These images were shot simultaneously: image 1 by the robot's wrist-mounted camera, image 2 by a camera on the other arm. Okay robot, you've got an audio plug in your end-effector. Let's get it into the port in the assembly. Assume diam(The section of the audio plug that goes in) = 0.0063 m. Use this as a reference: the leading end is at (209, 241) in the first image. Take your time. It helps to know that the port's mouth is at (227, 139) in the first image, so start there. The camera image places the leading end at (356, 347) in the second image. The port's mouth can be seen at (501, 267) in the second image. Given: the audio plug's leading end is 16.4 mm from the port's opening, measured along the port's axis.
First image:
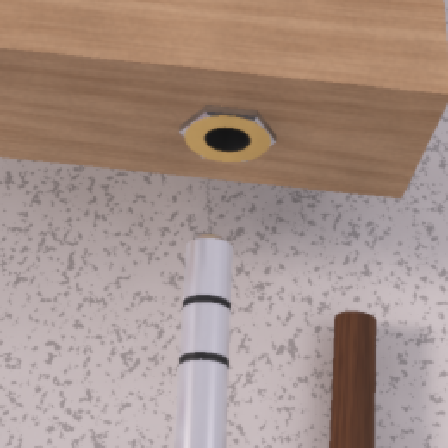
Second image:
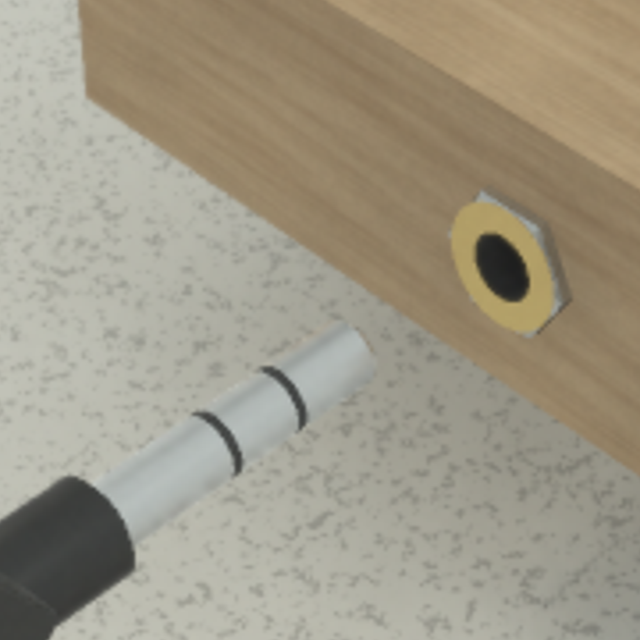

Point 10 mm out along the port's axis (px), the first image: (223, 199)
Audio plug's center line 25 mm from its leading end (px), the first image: (200, 428)
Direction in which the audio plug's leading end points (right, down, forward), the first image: [0.06, -0.82, 0.57]
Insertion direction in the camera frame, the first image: [0.08, -0.80, 0.59]
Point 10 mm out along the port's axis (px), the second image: (421, 318)
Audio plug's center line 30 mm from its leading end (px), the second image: (96, 526)
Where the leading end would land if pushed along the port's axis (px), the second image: (490, 262)
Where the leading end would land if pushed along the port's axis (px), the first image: (217, 139)

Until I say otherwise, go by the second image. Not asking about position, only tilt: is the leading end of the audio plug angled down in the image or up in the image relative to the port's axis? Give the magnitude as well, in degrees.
Up, 2°

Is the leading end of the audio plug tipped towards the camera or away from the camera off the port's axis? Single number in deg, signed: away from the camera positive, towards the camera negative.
0
